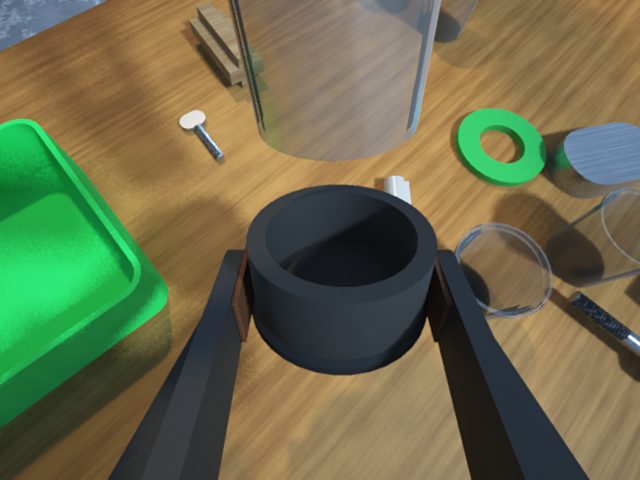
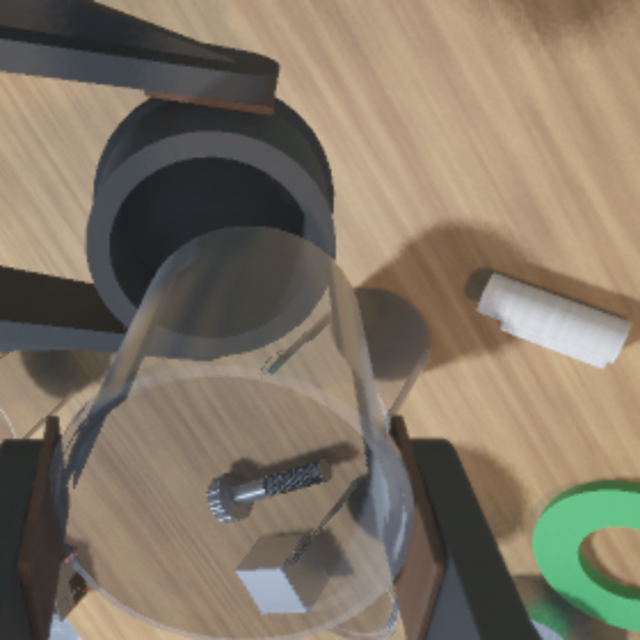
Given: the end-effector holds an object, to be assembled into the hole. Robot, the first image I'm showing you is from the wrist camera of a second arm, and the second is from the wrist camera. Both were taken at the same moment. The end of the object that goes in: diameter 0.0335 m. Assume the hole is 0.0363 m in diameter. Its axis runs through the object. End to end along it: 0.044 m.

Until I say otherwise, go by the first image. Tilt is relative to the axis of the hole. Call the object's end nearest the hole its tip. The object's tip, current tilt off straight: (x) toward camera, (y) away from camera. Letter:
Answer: y

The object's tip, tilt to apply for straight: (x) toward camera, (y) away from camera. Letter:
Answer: x

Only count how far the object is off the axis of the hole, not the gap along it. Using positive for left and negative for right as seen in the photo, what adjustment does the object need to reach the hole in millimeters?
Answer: -1.8 mm

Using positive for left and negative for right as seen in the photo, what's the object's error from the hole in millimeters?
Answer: +1.8 mm

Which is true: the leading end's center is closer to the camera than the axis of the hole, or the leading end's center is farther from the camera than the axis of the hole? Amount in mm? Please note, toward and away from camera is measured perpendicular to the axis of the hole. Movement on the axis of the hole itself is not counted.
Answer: 6.7 mm farther

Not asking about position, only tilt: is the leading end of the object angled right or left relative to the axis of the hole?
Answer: right

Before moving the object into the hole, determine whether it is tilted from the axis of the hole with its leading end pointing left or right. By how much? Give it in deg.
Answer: 3° right
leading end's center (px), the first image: [337, 119]
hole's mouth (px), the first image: [341, 231]
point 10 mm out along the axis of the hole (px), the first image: [342, 196]
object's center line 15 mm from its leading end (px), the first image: [335, 42]
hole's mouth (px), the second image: [209, 254]
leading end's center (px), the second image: [250, 327]
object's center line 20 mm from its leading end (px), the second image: [241, 399]
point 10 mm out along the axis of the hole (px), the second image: [208, 281]
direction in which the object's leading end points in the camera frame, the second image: [0.12, -0.54, 0.83]
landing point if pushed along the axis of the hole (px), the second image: [248, 252]
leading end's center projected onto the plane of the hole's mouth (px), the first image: [334, 215]

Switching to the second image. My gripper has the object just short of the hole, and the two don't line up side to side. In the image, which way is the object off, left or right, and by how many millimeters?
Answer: Right, 6.9 mm

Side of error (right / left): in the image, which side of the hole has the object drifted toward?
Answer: Right

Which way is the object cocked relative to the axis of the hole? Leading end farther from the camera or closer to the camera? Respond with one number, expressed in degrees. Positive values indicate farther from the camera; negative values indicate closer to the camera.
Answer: 4

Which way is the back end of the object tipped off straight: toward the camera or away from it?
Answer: The back end is tipped toward the camera.
